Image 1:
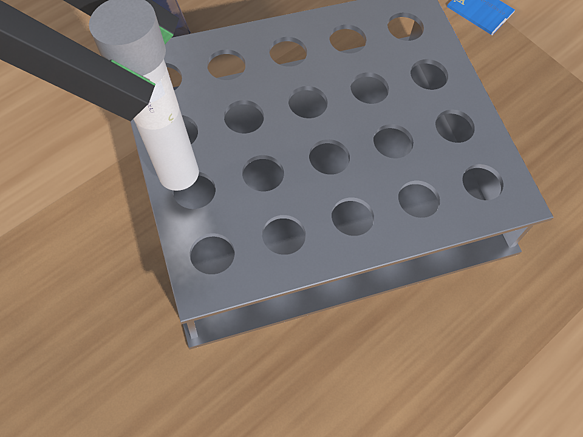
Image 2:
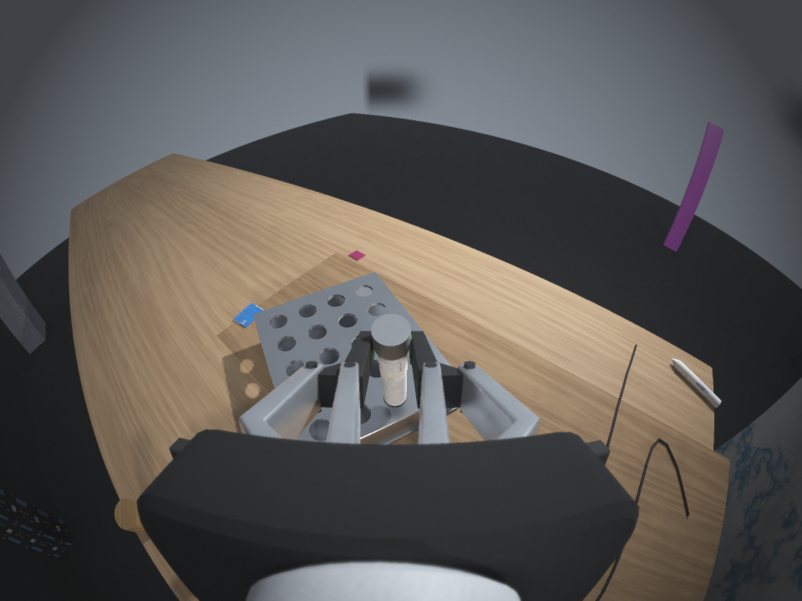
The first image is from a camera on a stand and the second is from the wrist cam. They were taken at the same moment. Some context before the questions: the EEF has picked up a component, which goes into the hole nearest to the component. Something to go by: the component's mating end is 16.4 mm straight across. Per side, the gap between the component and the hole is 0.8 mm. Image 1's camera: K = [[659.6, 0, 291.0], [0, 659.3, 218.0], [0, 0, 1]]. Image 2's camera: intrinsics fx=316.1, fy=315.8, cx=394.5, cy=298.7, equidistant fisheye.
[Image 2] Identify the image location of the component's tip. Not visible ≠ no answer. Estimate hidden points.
[395, 396]
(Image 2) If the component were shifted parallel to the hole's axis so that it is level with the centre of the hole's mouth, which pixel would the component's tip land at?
[395, 403]
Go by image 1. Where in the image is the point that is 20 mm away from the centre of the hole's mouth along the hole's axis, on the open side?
[190, 165]
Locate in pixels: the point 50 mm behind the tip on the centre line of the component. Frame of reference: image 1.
[150, 95]
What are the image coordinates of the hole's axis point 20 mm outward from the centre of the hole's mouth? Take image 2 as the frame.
[394, 383]
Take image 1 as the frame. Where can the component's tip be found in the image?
[179, 174]
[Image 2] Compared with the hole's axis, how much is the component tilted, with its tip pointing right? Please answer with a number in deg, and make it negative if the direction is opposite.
1
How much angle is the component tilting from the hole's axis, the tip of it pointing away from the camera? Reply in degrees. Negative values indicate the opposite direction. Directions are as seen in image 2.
6
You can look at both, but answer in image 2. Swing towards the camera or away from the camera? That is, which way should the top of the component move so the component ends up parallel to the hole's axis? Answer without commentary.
away
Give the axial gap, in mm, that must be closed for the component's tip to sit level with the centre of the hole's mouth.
11.3 mm
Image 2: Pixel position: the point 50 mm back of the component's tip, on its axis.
[393, 363]
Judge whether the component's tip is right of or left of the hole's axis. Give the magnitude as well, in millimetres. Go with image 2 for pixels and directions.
right, 0.2 mm
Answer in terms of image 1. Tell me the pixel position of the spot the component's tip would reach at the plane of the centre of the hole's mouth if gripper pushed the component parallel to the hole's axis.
[181, 187]
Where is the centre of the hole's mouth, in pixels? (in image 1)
[194, 189]
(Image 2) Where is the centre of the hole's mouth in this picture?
[394, 397]
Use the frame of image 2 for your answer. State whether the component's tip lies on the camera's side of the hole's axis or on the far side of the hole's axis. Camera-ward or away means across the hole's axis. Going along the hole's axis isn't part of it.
camera's side
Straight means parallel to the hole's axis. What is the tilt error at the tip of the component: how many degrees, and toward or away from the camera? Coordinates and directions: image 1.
4° toward the camera
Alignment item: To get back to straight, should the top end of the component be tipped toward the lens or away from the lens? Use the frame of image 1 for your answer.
The top end should be tipped 4° toward the lens.
